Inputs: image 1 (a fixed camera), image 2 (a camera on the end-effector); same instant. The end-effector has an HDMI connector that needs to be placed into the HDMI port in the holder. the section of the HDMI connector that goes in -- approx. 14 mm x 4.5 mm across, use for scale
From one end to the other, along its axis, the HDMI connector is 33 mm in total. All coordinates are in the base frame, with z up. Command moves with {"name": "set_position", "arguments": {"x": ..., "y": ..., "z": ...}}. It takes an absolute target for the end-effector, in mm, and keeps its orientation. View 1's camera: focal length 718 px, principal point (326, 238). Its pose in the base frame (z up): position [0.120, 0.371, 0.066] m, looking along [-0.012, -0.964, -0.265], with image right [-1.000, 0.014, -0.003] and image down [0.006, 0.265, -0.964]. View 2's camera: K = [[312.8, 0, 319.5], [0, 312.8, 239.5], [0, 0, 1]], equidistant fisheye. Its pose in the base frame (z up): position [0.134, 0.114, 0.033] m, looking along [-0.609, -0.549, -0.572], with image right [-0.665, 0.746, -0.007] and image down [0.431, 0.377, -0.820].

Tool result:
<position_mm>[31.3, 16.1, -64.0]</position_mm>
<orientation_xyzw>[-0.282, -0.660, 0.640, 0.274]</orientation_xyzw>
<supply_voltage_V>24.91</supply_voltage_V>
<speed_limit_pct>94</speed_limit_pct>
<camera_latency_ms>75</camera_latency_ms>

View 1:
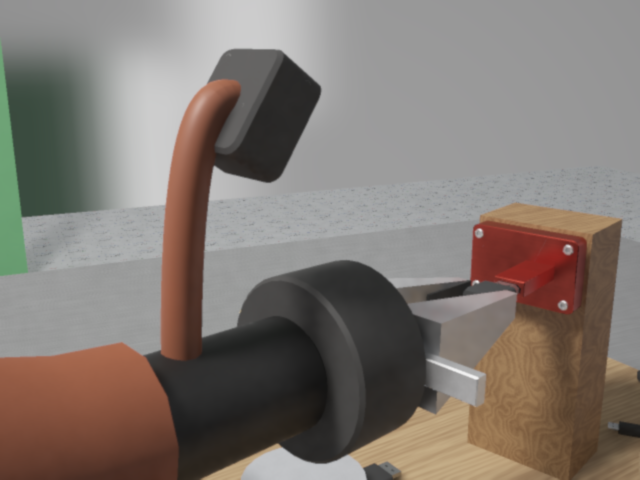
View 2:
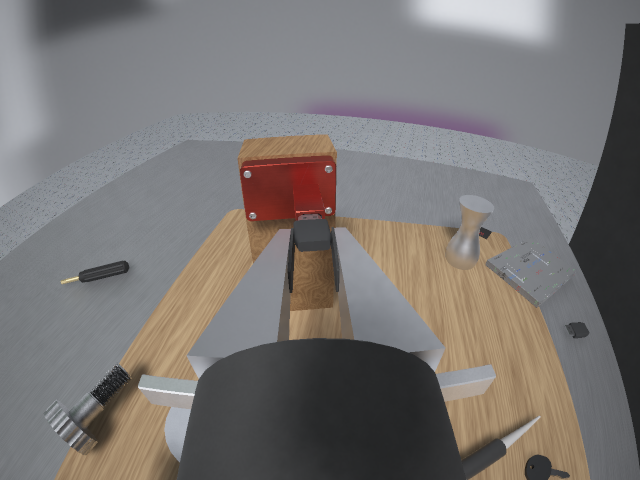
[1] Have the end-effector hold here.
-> {"name": "set_position", "arguments": {"x": 31.3, "y": 16.1, "z": -64.0}}

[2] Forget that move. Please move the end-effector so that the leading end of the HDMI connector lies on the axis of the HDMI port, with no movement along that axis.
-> {"name": "set_position", "arguments": {"x": 30.8, "y": 16.6, "z": -64.0}}

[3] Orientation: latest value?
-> [-0.282, -0.660, 0.640, 0.274]
